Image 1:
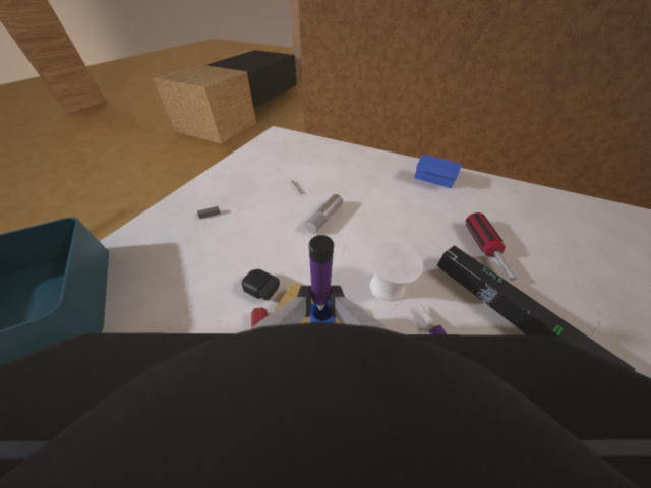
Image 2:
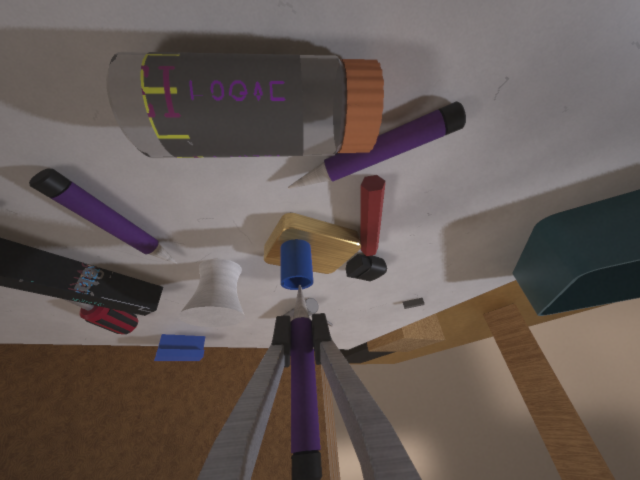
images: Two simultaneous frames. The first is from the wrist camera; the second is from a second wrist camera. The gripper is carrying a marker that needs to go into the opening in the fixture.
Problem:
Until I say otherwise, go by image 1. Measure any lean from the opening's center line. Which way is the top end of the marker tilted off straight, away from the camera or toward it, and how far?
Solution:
Toward the camera, 8 degrees
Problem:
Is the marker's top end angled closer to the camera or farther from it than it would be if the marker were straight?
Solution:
It's angled closer to the camera.
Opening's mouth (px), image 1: (322, 310)
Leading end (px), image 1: (320, 309)
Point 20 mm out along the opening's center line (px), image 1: (322, 297)
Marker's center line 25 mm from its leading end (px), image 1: (320, 296)
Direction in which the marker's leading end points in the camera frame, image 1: [-0.02, 0.57, 0.82]
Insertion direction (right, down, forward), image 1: [-0.01, 0.68, 0.74]
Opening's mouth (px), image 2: (297, 283)
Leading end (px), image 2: (299, 285)
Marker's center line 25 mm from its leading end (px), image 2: (301, 322)
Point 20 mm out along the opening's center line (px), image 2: (298, 313)
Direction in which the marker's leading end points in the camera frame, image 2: [-0.09, -0.73, 0.68]
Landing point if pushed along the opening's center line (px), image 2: (299, 283)
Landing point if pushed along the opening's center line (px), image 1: (320, 310)
